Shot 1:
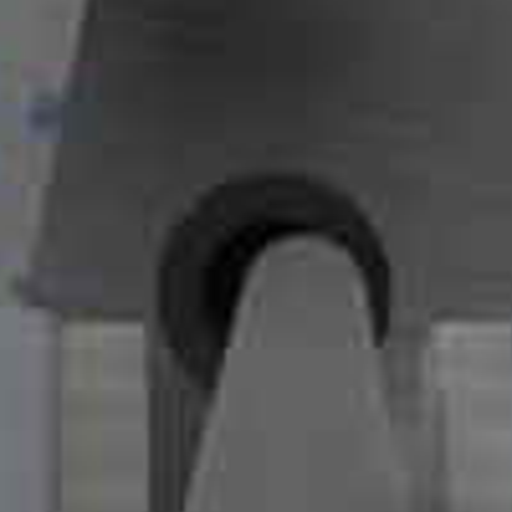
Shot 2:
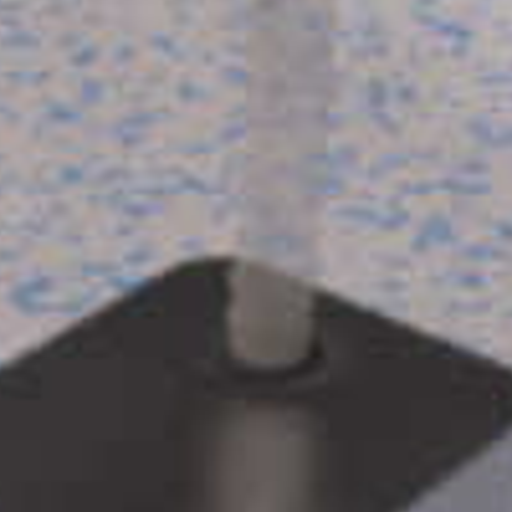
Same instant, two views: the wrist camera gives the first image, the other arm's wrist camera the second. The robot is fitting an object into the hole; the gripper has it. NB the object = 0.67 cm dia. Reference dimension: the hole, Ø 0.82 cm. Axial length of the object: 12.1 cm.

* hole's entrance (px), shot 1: [274, 293]
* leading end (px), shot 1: [304, 297]
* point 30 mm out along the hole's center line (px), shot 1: [285, 348]
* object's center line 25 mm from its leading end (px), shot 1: [302, 343]
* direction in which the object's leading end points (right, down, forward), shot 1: [0.07, 0.10, 0.99]
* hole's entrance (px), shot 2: [276, 351]
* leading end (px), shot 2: [268, 348]
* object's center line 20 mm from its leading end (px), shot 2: [283, 136]
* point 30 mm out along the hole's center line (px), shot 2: [296, 33]
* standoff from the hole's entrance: 1 mm
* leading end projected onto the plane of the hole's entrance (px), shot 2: [267, 360]
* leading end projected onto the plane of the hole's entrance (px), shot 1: [304, 295]
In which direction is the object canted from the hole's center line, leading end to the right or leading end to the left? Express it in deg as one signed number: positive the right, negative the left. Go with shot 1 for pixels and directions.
1.8
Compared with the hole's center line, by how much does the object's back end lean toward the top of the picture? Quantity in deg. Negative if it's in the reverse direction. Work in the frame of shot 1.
-0.1
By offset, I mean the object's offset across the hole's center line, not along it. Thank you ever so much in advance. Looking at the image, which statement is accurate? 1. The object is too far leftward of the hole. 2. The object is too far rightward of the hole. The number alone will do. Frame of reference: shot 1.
2
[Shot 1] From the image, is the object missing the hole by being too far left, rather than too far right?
No
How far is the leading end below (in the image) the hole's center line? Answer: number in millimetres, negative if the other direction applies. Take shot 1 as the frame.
0
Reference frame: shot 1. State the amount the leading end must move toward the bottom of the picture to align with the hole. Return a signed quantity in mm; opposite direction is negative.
0
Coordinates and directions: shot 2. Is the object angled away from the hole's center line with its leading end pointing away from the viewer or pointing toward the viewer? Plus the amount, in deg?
toward, 1.7°
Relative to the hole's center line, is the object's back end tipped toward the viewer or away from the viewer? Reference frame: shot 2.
away
